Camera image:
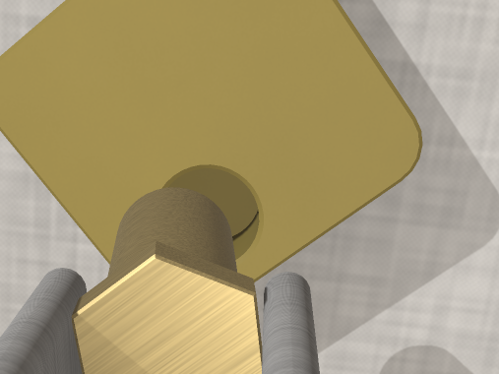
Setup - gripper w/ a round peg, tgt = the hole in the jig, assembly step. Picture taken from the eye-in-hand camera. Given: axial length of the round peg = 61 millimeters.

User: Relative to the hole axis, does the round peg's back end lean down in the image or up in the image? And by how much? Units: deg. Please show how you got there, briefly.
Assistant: Leading end at (174, 241)
50 mm back along its center line: (171, 327)
If it were straight, that would be at (147, 319)
The difference has a component of 8.3 px down in the image
At about 5.14 px/mm, that's 8.3 / 5.14 = 1.6 mm
Its back end leans asin(1.6 / 50) = 2° that way, so its leading end points up in the image
=> Down, 2 degrees

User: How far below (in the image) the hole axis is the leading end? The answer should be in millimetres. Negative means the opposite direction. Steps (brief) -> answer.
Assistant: Leading end at (174, 241), hole at (208, 220)
Gap along the axis ≈ 42.5 mm
Pushed straight in, it lands at (189, 197)
Its miss has a component of 22.4 px up in the image
Scale that way ≈ 3.58 px/mm
Offset = 22.4 / 3.58 = 6.3 mm
=> -6.3

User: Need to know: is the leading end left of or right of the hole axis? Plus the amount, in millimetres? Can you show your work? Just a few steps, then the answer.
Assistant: Leading end at (174, 241), hole at (208, 220)
Gap along the axis ≈ 42.5 mm
Pushed straight in, it lands at (189, 197)
Its miss has a component of 18.1 px left
Scale that way ≈ 3.64 px/mm
Offset = 18.1 / 3.64 = 5.0 mm
=> Left, 5.0 mm

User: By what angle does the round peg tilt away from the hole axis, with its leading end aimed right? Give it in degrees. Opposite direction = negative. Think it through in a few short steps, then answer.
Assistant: Leading end at (174, 241)
50 mm back along its center line: (171, 327)
If it were straight, that would be at (147, 319)
The difference has a component of 23.5 px right
At about 5.49 px/mm, that's 23.5 / 5.49 = 4.3 mm
Its back end leans asin(4.3 / 50) = 5° that way, so its leading end points left
=> -5

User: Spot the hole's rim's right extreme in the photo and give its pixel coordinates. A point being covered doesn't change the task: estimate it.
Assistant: (259, 220)

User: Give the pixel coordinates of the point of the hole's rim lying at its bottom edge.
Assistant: (208, 268)

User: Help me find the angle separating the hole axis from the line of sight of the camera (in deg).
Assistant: 15 degrees

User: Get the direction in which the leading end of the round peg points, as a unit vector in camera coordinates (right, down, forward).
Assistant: [-0.02, -0.42, 0.91]

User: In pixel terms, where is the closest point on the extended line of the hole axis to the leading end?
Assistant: (196, 267)
